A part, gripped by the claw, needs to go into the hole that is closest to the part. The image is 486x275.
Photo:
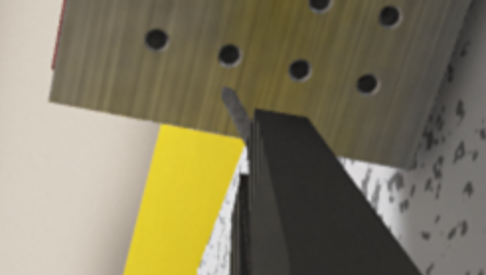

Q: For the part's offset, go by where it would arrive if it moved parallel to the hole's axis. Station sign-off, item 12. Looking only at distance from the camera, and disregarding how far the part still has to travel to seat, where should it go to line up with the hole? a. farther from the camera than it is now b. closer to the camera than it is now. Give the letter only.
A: b

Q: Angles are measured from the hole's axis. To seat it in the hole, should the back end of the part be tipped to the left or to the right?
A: left

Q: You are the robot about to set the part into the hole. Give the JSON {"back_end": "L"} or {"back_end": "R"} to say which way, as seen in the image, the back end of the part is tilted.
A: {"back_end": "R"}

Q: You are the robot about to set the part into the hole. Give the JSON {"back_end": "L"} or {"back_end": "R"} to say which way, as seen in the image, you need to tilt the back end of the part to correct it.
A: {"back_end": "L"}

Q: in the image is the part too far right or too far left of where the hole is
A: too far left

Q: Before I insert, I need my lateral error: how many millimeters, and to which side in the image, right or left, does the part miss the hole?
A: 2.6 mm, left

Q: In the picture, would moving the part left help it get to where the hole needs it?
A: No

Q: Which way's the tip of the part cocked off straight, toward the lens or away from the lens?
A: Toward

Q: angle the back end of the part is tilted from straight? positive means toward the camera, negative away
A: -2°

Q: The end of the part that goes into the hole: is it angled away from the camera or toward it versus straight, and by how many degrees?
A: Toward the camera, 2°
